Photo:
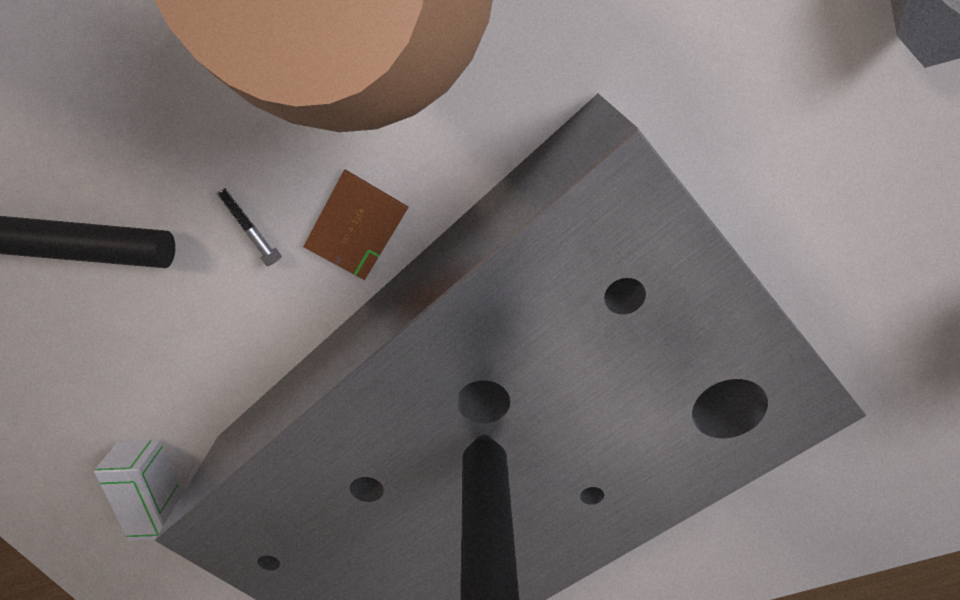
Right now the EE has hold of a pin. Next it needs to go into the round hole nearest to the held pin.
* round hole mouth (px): (483, 402)
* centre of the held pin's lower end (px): (484, 440)
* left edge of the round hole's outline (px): (456, 402)
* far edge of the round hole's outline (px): (483, 423)
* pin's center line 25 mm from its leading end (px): (486, 503)
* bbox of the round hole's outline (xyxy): [456, 380, 510, 423]
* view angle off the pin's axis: 39°
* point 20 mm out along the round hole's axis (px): (483, 450)
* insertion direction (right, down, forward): [0.00, -0.46, 0.89]
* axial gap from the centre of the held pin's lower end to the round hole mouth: 0.3 mm
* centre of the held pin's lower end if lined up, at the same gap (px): (483, 402)
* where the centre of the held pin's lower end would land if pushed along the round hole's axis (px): (484, 440)
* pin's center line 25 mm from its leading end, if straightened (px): (483, 505)
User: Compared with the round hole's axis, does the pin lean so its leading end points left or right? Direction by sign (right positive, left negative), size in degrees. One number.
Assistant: -1
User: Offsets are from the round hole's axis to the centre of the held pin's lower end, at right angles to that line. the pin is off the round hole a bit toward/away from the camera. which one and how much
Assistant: away, 14.3 mm
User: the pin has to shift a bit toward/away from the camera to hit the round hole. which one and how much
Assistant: toward, 14.3 mm
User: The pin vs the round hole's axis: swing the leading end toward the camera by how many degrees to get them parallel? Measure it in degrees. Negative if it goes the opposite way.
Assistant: 2
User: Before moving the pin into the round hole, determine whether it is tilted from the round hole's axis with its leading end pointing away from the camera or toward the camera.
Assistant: away
